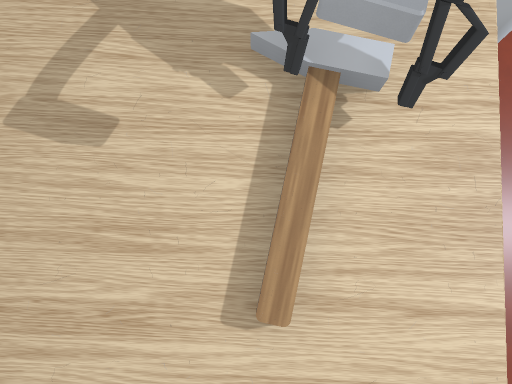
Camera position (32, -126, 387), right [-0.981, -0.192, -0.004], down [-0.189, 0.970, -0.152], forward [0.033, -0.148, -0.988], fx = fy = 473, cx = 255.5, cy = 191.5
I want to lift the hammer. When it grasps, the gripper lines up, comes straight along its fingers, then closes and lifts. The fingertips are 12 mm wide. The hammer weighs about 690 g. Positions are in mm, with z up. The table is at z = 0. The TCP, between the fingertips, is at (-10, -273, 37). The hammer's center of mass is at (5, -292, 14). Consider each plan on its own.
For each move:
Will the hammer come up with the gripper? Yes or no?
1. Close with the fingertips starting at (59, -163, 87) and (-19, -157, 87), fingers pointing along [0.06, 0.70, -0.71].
No
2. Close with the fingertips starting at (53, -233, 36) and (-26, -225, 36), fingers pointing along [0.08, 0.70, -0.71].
No
